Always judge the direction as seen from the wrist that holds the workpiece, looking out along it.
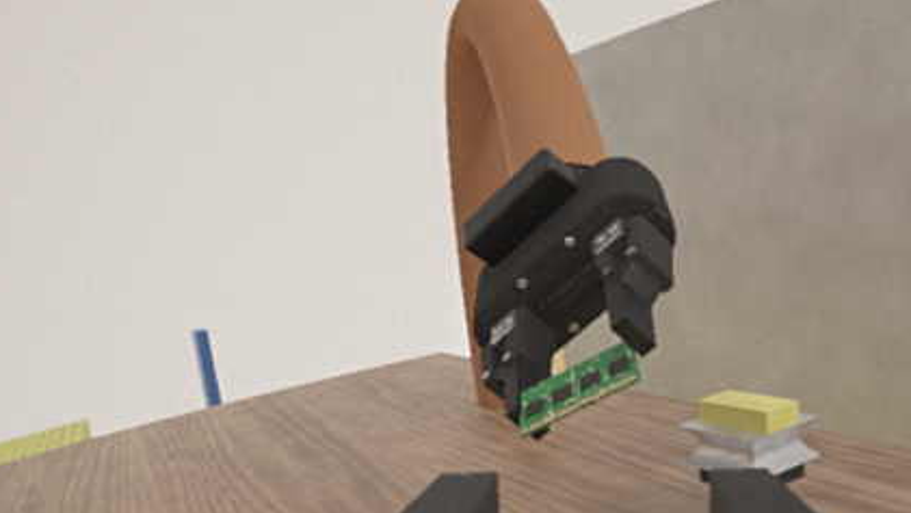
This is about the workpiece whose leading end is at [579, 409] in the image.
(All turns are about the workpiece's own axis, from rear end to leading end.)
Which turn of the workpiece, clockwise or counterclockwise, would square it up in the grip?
clockwise
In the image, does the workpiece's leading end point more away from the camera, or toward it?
toward
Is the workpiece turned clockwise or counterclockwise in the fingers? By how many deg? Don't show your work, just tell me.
14° counterclockwise
